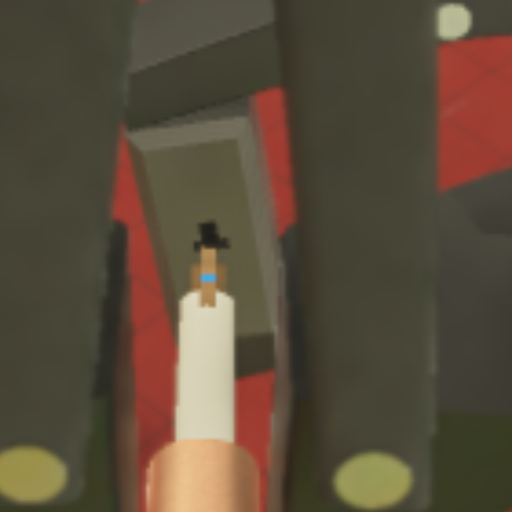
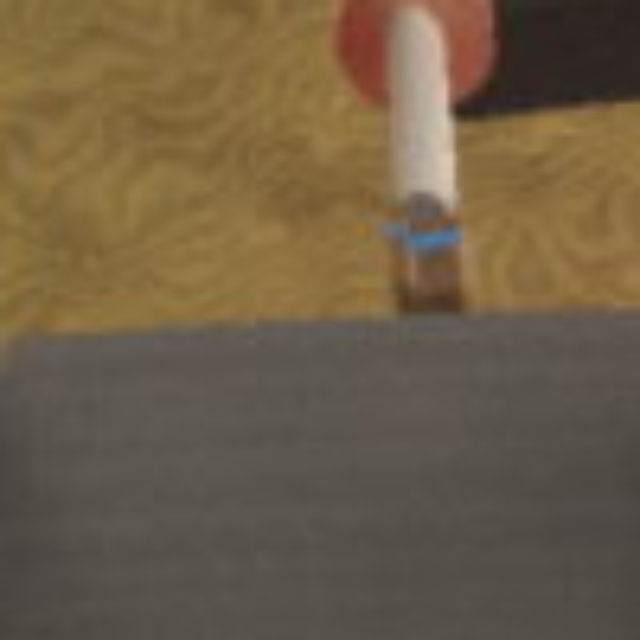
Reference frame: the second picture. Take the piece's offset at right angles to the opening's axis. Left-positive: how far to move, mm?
3.1 mm
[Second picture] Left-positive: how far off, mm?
-3.1 mm
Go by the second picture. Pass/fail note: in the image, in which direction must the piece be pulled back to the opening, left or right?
Left
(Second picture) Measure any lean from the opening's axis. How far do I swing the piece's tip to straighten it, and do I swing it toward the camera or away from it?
2°, away from the camera
